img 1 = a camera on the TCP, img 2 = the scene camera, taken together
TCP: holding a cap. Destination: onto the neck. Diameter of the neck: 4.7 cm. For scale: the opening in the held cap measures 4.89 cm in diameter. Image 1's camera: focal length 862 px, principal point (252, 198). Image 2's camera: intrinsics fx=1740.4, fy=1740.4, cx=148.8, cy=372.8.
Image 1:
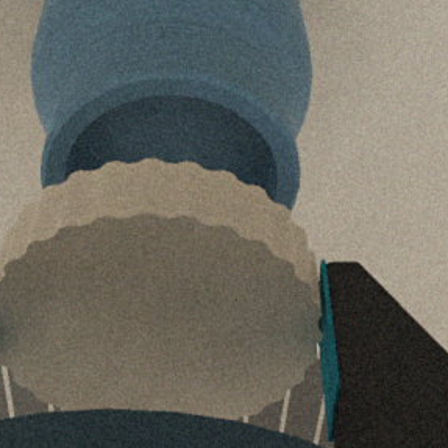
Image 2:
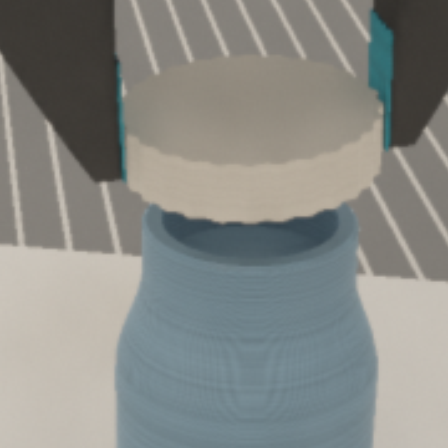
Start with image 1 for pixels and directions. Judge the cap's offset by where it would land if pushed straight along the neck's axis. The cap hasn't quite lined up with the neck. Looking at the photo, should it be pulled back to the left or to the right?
It should be pulled back to the right.
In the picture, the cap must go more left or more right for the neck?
More right
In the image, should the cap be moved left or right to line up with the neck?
Right
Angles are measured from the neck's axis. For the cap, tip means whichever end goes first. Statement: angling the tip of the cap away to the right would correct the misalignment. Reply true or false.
false
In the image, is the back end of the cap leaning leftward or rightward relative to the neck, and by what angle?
Leftward, 2°
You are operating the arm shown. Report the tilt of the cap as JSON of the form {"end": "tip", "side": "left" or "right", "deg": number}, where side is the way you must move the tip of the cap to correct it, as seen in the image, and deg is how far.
{"end": "tip", "side": "left", "deg": 2}
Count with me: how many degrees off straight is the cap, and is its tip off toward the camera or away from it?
2 degrees, toward the camera.
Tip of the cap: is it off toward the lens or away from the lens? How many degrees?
Toward the lens, 2°
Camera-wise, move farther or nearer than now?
Nearer
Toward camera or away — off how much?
7.7 mm away from the camera.
